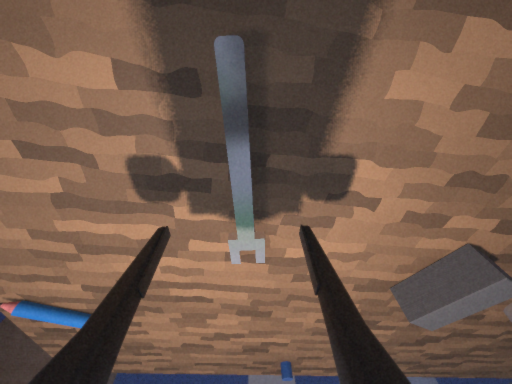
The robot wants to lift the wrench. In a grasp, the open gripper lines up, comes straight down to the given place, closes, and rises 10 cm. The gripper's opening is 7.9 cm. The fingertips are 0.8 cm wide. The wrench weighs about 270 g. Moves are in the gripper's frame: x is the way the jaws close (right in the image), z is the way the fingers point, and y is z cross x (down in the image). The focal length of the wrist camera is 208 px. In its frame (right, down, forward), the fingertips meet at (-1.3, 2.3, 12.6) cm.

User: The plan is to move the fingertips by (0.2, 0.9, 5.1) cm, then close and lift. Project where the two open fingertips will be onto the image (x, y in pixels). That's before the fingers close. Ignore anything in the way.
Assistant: (194, 193) and (288, 193)

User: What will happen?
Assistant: It's held firmly, and lifts cleanly.

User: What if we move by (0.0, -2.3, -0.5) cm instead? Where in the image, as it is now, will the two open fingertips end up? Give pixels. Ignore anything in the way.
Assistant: (156, 206) and (307, 205)

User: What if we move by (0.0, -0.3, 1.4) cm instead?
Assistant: (175, 212) and (296, 211)

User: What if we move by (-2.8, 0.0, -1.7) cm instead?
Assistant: (106, 254) and (255, 252)

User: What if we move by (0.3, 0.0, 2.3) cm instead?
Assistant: (184, 206) and (297, 205)
